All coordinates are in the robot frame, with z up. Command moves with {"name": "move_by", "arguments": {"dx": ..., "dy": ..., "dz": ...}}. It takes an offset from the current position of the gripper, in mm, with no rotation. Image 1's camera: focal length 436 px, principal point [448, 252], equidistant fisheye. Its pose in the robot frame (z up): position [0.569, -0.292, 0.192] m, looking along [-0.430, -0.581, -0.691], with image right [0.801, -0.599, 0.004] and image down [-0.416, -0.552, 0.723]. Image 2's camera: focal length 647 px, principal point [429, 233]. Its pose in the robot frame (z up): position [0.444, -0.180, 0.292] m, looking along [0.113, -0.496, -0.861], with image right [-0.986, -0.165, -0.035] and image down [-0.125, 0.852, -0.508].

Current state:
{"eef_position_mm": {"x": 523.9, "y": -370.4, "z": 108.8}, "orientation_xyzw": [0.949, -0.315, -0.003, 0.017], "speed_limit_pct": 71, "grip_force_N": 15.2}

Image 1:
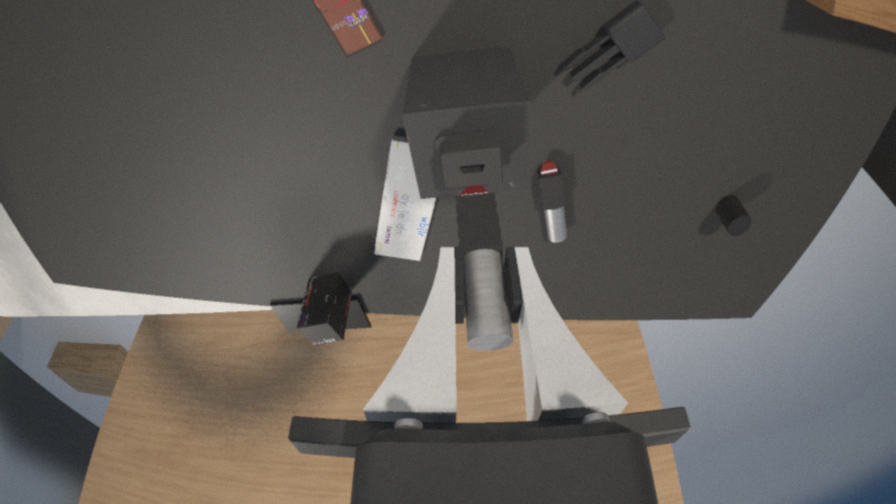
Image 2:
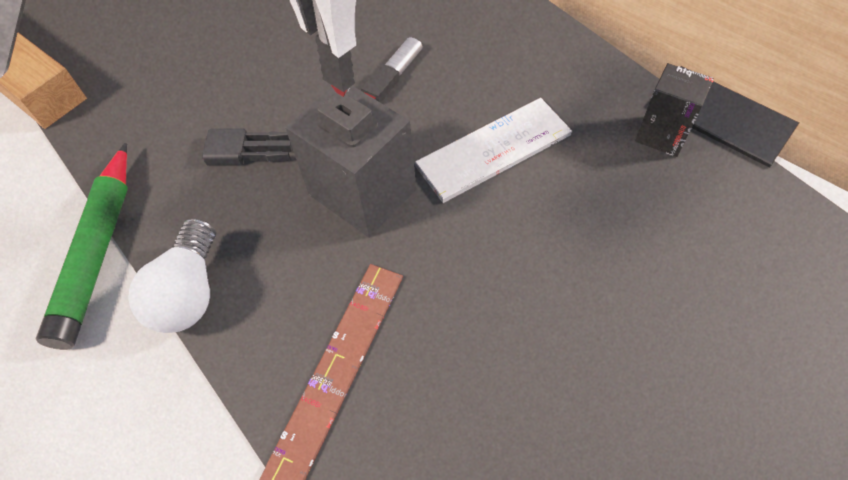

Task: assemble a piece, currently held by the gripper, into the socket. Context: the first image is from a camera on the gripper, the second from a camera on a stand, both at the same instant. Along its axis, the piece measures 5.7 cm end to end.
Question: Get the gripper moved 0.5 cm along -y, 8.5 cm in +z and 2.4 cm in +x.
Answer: {"name": "move_by", "arguments": {"dx": 24.0, "dy": -5.0, "dz": 85.0}}

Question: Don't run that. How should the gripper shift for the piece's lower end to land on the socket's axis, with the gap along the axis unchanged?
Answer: {"name": "move_by", "arguments": {"dx": 0.1, "dy": 0.0, "dz": 0.0}}

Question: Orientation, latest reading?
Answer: [0.949, -0.315, -0.003, 0.017]
